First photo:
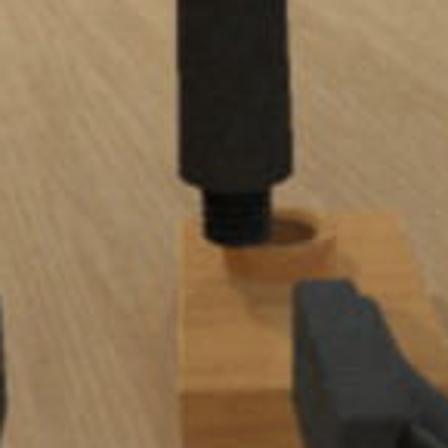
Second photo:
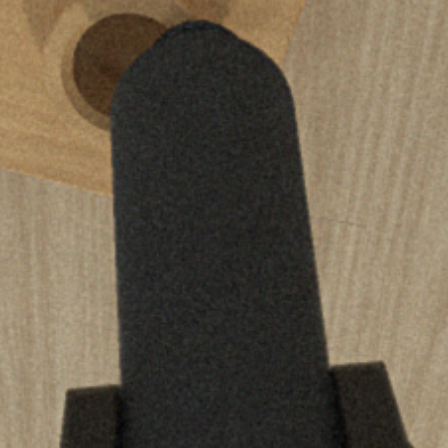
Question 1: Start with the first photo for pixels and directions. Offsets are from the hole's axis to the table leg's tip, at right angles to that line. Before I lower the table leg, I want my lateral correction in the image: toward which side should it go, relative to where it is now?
The right.

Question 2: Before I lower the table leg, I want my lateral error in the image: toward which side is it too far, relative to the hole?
The left.

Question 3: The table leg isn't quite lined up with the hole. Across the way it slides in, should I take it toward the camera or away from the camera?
away
